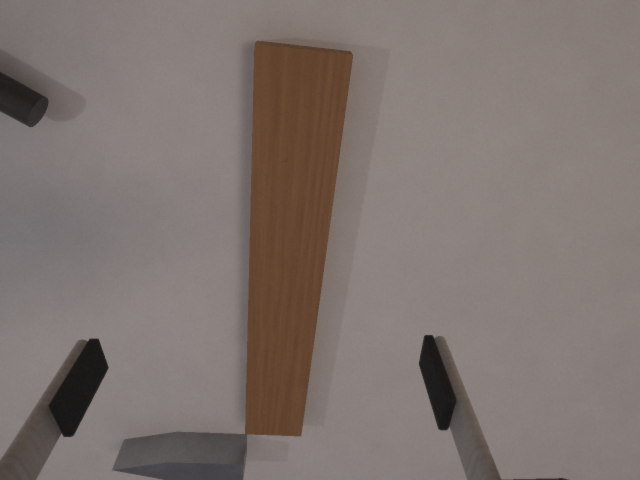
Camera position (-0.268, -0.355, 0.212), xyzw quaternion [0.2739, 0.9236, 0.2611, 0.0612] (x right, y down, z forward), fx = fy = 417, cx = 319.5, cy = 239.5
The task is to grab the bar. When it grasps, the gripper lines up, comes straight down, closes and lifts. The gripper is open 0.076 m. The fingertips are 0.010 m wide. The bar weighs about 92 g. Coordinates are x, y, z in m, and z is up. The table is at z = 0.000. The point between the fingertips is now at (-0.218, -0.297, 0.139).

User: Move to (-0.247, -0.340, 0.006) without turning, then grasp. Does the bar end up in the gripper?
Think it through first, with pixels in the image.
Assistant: Open fingertips: (199, 47) and (368, 50)
Their height above the table: 0.006 m
Way in: clear.
The fingers overlap it by 0.007 m from their tips.
Width at the pads: 0.043 m
Once gripped, the pads press on it head-on.
Weight: about 92 g
Center of mass: (284, 289), 0.136 m horizontally from the middle of where it's gripped
The pads can hold that.
Answer: Yes.

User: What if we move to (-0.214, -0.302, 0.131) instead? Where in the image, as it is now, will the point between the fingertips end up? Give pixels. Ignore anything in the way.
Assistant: (243, 323)

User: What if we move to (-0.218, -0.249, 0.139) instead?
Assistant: (363, 449)

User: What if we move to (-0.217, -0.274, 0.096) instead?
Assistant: (312, 300)

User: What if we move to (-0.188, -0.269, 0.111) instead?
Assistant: (250, 373)
